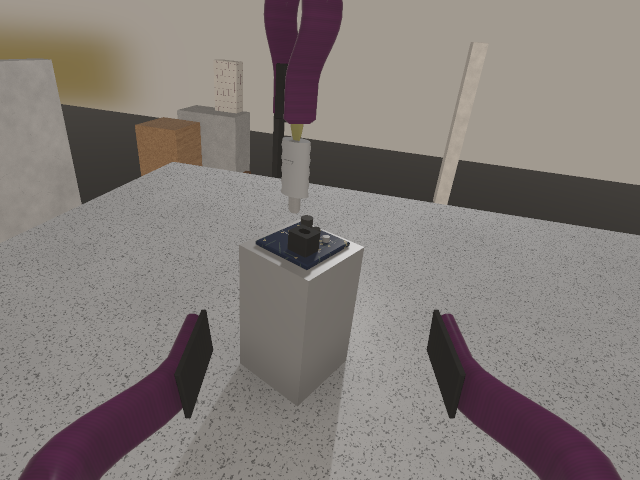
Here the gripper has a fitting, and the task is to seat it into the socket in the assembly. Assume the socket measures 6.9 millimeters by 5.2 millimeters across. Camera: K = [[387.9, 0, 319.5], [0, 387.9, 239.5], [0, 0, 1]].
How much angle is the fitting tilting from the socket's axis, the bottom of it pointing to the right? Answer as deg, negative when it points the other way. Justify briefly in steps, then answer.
Bottom at (294, 211)
30 mm back along its center line: (295, 156)
If it were straight, that would be at (297, 156)
The difference has a component of 1.8 px to the left
At about 2.01 px/mm, that's 1.8 / 2.01 = 0.9 mm
Its upper end leans asin(0.9 / 30) = 2° that way, so its bottom points to the right
=> 2
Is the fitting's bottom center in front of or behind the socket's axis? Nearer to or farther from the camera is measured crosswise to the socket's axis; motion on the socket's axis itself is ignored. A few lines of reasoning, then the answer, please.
Bottom at (294, 211), socket at (304, 231)
Gap along the axis ≈ 9.0 mm
Pushed straight in, it lands at (293, 227)
Its miss has a component of 3.5 px away from the viewer
Scale that way ≈ 0.81 px/mm
Offset = 3.5 / 0.81 = 4.3 mm
=> behind
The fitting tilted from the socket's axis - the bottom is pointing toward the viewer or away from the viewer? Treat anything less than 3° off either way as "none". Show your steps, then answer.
If it were straight, the fitting would be seen about 67° from end-on
It's seen about 67° from end-on
Its upper end leans 67 - 67 = 0°
=> none
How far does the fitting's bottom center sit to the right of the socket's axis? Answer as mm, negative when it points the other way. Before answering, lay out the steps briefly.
Bottom at (294, 211), socket at (304, 231)
Gap along the axis ≈ 9.0 mm
Pushed straight in, it lands at (293, 227)
Its miss has a component of 11.6 px to the left
Scale that way ≈ 1.85 px/mm
Offset = 11.6 / 1.85 = 6.3 mm
=> -6.3
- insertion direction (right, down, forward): [-0.09, 0.88, 0.46]
